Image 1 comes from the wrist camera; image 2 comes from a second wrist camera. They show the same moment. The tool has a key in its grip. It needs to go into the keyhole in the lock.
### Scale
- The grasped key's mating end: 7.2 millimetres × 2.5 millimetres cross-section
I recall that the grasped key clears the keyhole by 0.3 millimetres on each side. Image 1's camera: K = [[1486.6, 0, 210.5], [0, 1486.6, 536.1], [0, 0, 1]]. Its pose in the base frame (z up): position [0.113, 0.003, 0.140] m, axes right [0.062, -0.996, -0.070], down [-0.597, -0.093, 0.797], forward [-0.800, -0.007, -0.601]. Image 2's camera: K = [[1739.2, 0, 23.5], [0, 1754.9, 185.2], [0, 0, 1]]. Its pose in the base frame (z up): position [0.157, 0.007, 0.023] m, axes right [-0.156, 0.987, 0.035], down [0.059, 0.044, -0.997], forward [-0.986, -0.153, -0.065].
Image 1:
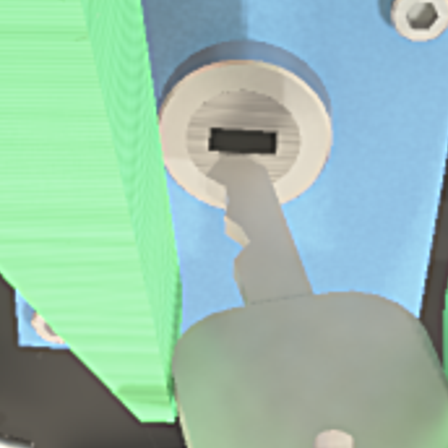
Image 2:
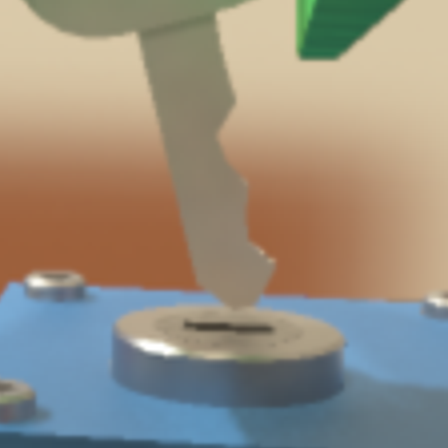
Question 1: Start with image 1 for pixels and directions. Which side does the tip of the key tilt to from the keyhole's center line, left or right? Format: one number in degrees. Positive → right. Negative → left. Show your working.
Tip at (229, 164)
30 mm back along its center line: (292, 341)
If it were straight, that would be at (212, 336)
The difference has a component of 80.2 px right
At about 9.79 px/mm, that's 80.2 / 9.79 = 8.2 mm
Its back end leans asin(8.2 / 30) = 16° that way, so its tip points left
Answer: -16
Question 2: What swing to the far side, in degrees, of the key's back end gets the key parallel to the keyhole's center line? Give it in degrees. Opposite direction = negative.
-1
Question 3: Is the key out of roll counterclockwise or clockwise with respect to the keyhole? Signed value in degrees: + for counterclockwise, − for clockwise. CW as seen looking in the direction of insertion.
3
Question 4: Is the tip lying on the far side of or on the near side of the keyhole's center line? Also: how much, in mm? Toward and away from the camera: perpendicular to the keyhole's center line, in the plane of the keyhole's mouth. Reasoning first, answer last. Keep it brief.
Image 1: tip at (229, 164), keyhole at (243, 141)
Image 2: tip at (244, 305), keyhole at (228, 328)
Let g be the gap along the axis, d the offset away from image 1's camera, and s the offset to the right in image 1
s ≈ -1.3 mm
In image 1 it looks 2.7 mm out along the axis: 0.56 g + 0.83 d + 0.01 s = 2.7
In image 2 it looks 2.0 mm out along the axis: 0.98 g + 0.21 d + 0.01 s = 2.0
Solving: g = 1.6 mm, d = 2.2 mm
Answer: 2.2 mm to the far side
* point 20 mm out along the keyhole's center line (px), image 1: (232, 249)
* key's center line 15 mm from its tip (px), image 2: (204, 140)
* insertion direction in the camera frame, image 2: [-0.03, 0.99, 0.14]
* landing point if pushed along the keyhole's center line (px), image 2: (243, 323)
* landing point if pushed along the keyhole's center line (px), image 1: (230, 156)
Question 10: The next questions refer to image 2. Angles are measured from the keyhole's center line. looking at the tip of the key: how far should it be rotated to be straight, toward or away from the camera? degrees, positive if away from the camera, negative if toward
+2°
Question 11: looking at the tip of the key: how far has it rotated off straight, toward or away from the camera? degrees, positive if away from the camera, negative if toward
-2°
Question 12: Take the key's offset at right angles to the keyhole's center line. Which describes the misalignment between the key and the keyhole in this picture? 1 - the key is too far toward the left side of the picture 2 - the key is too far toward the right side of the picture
2
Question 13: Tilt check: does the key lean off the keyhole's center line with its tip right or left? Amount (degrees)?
16° right
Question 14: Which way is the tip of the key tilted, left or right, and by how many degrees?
Right, 16 degrees
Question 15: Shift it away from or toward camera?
Toward
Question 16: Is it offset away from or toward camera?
Away
